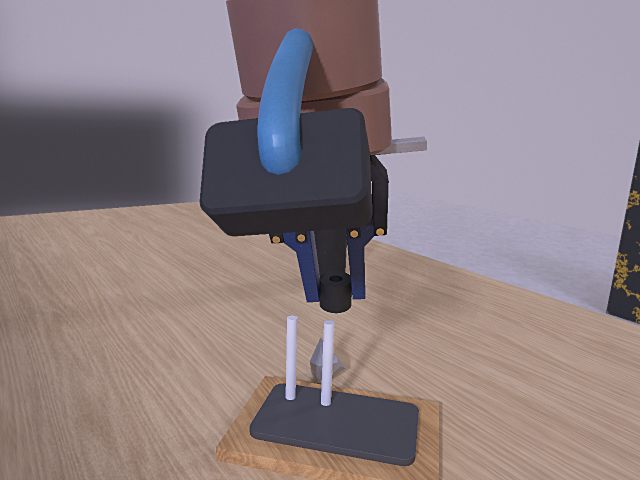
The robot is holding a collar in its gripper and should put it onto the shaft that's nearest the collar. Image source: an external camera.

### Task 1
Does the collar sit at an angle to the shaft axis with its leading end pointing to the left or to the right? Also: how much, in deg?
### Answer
right, 1°
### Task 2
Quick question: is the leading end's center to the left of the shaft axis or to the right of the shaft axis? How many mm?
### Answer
right, 3.5 mm
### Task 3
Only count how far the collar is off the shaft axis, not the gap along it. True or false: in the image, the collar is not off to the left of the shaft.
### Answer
True
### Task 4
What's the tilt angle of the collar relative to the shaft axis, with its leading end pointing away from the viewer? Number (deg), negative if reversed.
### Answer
11
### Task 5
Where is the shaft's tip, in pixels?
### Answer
(329, 322)
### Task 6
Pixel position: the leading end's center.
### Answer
(335, 304)
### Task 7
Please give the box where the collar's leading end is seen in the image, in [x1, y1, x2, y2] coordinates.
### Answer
[319, 296, 351, 313]
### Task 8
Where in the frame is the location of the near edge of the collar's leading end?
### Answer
(335, 313)
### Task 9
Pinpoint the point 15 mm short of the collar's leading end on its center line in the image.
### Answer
(335, 284)
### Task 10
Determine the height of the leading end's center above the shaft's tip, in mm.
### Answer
12.6 mm
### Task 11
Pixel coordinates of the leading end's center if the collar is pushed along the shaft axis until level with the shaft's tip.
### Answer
(334, 322)
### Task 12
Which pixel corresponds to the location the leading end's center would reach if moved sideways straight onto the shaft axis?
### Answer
(330, 304)
